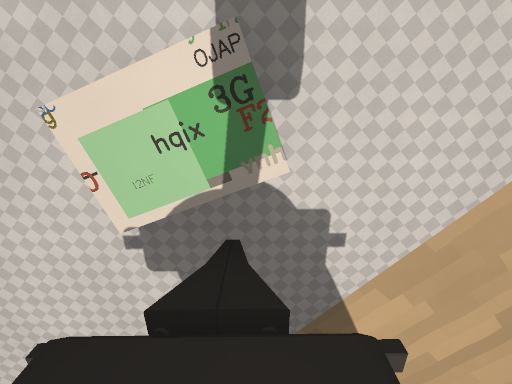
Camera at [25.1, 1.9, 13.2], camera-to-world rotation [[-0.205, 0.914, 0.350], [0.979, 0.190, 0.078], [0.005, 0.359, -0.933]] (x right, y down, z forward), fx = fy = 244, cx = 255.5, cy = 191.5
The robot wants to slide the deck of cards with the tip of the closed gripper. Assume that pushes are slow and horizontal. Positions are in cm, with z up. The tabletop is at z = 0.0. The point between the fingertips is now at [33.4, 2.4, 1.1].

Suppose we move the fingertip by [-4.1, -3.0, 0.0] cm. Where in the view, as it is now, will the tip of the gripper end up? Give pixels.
[190, 174]

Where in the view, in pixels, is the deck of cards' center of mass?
[175, 138]

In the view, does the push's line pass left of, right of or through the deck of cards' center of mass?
Through it

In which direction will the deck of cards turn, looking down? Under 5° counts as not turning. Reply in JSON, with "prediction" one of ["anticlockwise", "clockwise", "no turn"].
{"prediction": "no turn"}
